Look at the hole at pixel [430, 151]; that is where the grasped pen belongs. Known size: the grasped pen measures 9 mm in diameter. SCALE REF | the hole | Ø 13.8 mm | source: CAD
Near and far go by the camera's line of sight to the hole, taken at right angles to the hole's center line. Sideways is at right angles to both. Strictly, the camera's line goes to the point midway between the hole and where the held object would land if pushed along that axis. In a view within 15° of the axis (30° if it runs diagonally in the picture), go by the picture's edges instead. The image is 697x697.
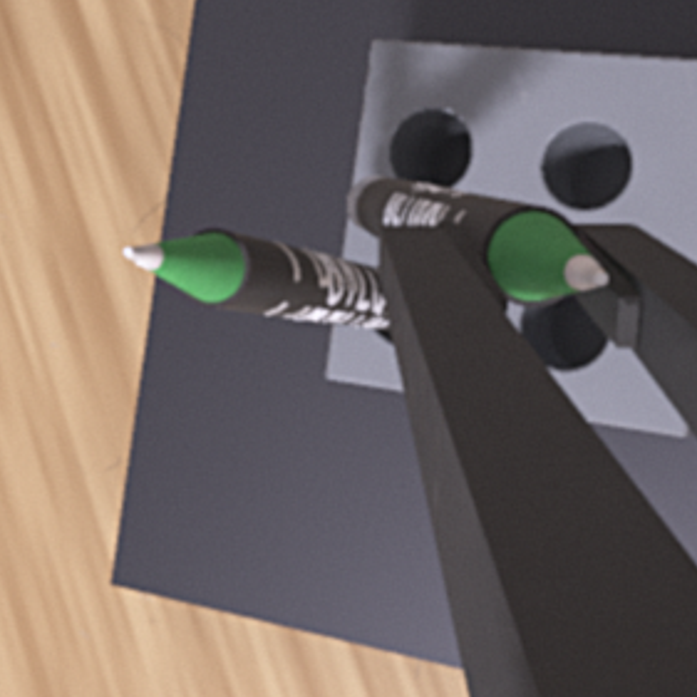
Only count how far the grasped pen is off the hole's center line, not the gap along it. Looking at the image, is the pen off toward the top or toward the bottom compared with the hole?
It's off toward the bottom of the image.
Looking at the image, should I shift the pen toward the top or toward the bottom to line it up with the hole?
Shift it toward the top of the image.
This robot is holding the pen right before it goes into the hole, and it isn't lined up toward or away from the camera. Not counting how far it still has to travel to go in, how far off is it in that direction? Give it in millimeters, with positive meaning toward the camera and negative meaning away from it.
-1.0 mm
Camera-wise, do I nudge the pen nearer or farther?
nearer
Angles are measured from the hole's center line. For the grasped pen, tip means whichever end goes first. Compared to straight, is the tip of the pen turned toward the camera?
No
